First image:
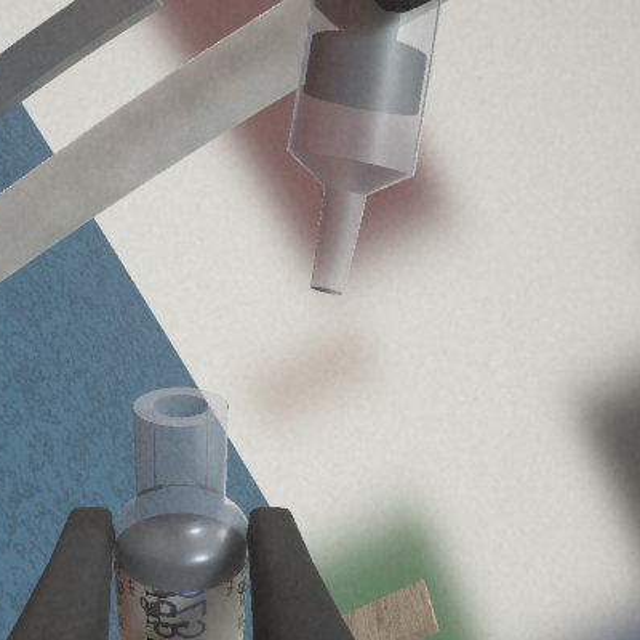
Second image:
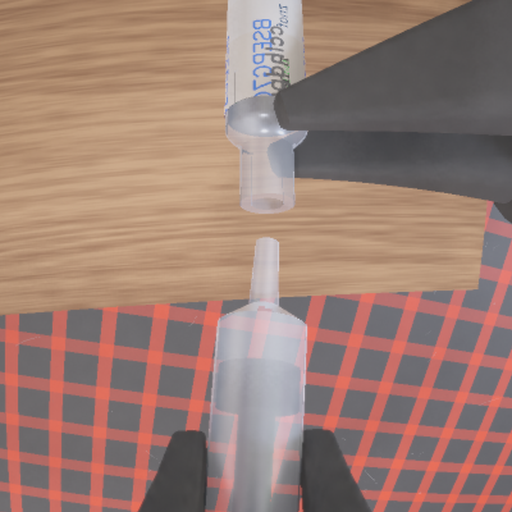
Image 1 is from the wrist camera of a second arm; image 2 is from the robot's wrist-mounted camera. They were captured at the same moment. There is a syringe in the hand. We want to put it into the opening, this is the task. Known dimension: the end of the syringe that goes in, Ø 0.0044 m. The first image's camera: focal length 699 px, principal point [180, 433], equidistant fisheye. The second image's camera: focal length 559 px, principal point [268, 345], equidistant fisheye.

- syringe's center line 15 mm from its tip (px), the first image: [352, 149]
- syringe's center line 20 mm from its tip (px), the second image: [259, 368]
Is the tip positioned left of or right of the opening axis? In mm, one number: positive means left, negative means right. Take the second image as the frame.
0.1
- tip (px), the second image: [267, 242]
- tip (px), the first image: [326, 290]
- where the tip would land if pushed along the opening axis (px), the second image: [266, 168]
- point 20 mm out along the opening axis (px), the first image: [180, 220]
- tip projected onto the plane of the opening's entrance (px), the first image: [318, 402]
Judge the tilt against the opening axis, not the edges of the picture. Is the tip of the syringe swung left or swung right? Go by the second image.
It's swung right.
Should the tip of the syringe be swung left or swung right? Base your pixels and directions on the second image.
It should be swung left.
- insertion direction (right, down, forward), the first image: [0.00, 0.90, 0.44]
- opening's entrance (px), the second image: [267, 203]
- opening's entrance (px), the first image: [180, 405]
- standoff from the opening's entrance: 12.7 mm
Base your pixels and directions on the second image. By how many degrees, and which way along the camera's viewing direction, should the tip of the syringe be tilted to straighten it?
9° toward the camera
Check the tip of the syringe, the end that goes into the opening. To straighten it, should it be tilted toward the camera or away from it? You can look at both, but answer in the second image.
Toward the camera
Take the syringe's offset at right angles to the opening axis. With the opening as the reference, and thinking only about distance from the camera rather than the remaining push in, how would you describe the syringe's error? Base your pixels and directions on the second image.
Closer to the camera than the target
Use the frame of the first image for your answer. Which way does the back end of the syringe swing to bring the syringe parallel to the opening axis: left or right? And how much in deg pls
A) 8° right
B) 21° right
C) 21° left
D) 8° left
D
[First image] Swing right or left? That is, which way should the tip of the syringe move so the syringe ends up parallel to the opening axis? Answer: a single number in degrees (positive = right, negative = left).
8
